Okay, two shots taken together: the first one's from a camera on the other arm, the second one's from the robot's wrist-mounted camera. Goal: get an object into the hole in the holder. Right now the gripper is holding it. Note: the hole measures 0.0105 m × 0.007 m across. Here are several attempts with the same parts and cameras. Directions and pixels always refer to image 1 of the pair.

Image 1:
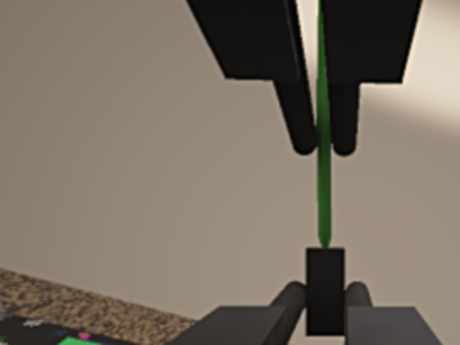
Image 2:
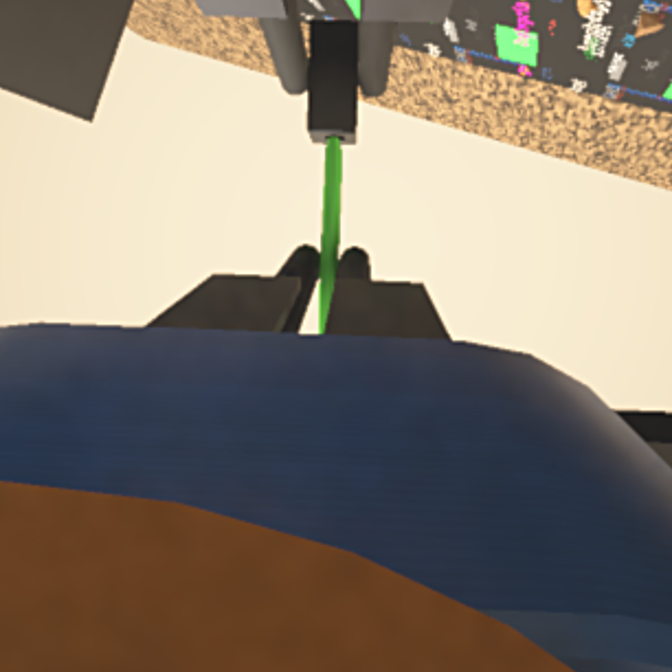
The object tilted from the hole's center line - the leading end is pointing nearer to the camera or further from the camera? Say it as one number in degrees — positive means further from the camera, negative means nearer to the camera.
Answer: 15
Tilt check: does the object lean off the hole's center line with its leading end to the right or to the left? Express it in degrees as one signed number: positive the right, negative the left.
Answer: 1
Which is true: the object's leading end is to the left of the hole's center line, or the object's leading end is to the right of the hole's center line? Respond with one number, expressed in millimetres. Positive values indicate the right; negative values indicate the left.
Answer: 0.0
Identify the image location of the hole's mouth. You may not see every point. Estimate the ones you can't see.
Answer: (324, 247)

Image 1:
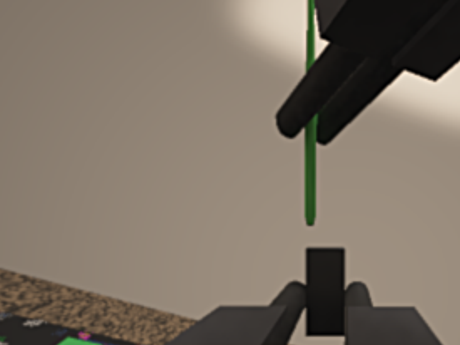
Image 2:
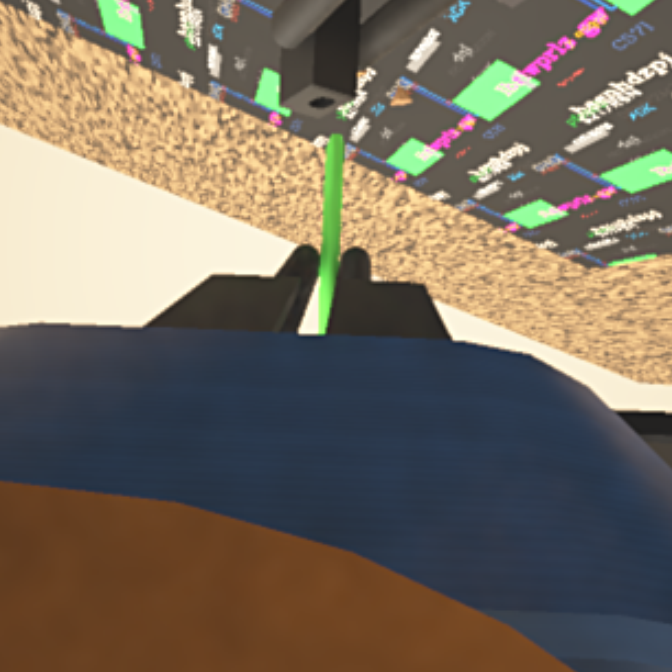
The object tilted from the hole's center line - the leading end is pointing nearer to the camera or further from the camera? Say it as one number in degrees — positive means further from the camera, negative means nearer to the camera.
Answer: 0
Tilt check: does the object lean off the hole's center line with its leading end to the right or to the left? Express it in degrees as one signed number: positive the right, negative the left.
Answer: 0
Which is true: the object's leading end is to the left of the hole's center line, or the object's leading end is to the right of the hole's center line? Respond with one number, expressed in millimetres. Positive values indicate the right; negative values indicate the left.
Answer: -6.2
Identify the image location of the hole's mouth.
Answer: (324, 247)

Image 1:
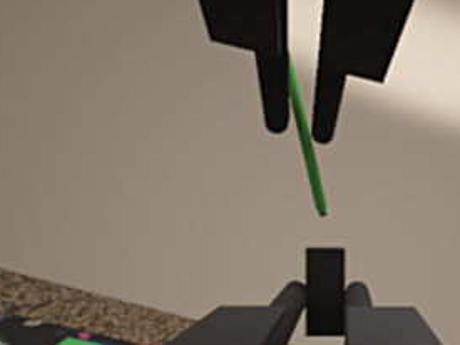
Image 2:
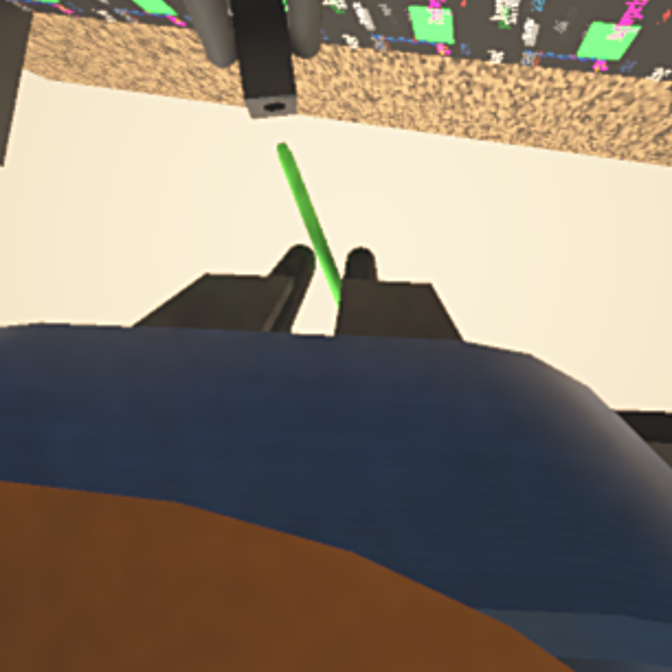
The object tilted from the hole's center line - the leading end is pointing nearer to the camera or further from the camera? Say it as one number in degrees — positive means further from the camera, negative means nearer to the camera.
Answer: -9
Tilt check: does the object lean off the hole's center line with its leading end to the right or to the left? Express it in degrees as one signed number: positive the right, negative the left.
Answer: 13
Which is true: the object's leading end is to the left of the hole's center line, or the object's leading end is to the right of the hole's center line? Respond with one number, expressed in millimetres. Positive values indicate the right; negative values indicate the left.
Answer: -0.7
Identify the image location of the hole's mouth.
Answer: (324, 247)

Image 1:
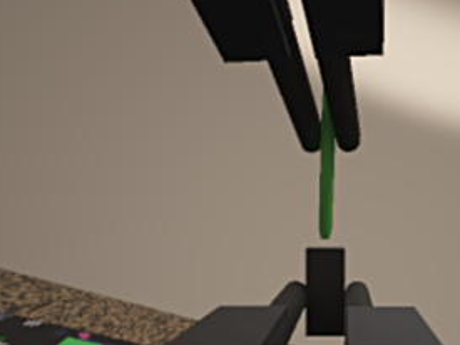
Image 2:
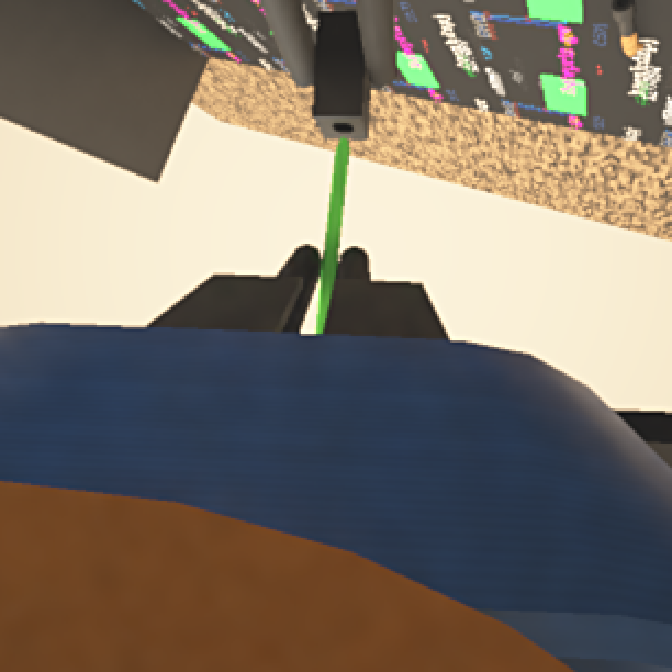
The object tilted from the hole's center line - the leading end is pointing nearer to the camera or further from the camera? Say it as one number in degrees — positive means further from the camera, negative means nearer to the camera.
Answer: 9
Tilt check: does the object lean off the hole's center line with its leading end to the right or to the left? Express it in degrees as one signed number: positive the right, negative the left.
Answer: -1
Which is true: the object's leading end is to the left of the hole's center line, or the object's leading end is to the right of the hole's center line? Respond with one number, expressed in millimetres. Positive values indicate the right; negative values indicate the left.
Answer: 0.2
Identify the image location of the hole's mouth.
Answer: (324, 247)

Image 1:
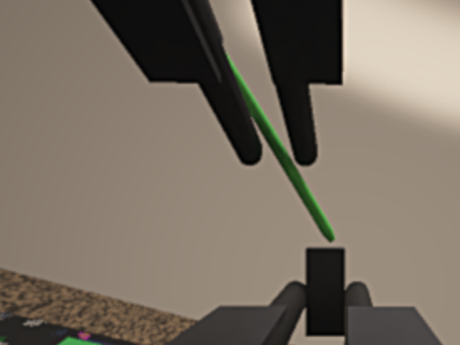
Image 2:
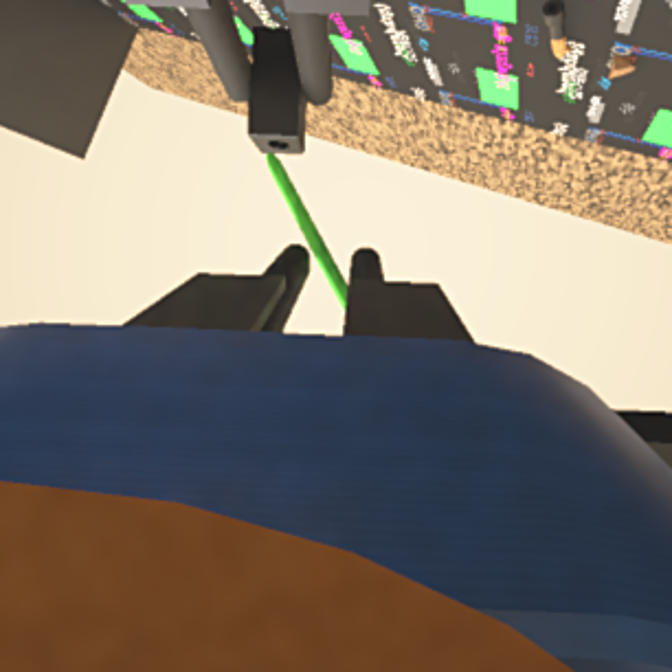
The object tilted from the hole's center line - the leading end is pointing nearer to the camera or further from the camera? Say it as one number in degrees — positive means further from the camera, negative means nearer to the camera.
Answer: 15
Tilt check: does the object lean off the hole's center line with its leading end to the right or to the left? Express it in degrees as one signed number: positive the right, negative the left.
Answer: 31
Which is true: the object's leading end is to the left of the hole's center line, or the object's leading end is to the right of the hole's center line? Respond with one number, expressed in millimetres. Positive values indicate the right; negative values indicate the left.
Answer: 3.3
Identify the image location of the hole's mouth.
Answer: (324, 247)

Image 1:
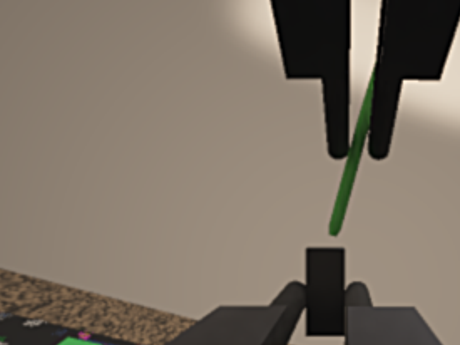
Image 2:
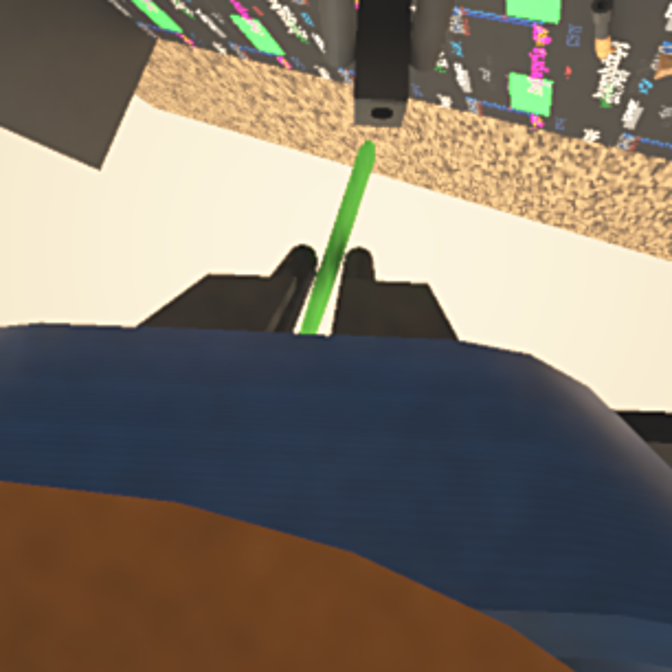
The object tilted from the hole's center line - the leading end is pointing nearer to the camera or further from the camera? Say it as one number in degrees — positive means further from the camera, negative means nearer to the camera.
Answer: 4
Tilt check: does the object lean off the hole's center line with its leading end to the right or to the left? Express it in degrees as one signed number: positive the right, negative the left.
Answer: -15
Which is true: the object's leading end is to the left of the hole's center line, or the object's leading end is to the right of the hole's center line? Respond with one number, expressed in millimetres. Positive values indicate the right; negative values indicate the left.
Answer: 3.4
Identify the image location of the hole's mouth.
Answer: (324, 247)
